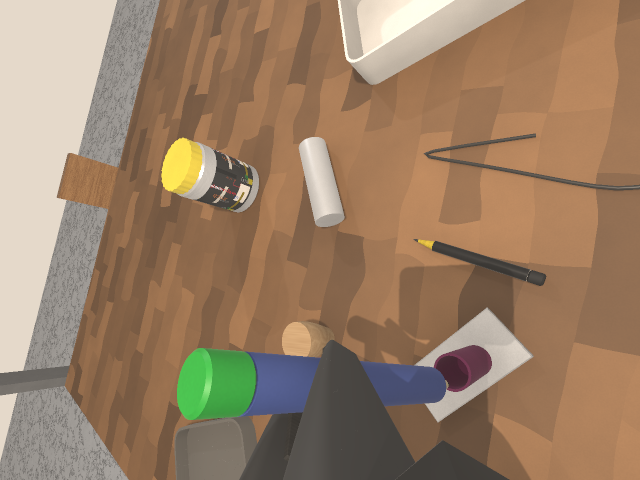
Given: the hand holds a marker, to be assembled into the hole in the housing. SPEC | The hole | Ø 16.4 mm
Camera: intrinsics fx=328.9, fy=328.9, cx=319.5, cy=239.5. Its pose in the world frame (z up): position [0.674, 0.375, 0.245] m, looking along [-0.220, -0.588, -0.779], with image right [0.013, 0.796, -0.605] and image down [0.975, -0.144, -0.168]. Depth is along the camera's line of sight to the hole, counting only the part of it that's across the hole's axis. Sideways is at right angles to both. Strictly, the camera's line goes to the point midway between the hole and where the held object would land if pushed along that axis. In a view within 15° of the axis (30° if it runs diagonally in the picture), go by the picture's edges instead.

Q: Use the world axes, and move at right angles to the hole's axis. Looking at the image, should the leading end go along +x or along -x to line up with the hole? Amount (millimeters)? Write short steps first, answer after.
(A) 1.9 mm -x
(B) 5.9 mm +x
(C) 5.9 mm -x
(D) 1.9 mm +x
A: Move down in the image ≈ -4.1 mm, along [0.86, 0.51, 0.00]
Move farther from the camera ≈ -4.6 mm, along [0.51, -0.86, 0.00]
x: -4.1 × 0.86 + -4.6 × 0.51 = -5.9 mm
Final answer: C
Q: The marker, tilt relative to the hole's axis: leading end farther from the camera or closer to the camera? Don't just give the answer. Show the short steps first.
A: Leading end at (448,384)
50 mm back along its center line: (395,384)
If it were straight, that would be at (410,406)
The difference has a component of 3.5 px farther from the camera
At about 2.2 px/mm, that's 3.5 / 2.2 = 1.6 mm
Its rear end leans asin(1.6 / 50) = 2° that way, so its leading end points closer to the camera
Final answer: Closer
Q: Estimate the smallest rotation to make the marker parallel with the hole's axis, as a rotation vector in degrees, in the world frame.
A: [-7, 9, 0]
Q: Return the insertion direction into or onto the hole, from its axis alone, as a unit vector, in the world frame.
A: [0.00, 0.00, -1.00]
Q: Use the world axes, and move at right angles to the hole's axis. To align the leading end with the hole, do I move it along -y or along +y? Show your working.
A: Move down in the image ≈ -4.1 mm, along [0.86, 0.51, 0.00]
Move farther from the camera ≈ -4.6 mm, along [0.51, -0.86, 0.00]
y: -4.1 × 0.51 + -4.6 × -0.86 = 1.9 mm
Final answer: +y
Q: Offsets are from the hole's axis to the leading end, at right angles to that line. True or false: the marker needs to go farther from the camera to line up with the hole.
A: False
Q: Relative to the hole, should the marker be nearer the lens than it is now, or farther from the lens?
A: Nearer
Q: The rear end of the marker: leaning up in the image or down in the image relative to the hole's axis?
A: Up
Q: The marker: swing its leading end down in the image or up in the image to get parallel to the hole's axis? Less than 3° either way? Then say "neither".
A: Up
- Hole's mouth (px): (451,372)
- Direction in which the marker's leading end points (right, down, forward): [0.69, 0.29, 0.66]
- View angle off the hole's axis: 19°
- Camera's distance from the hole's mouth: 19.7 cm
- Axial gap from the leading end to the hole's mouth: 2.1 mm
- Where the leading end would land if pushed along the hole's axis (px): (449,383)
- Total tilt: 11°
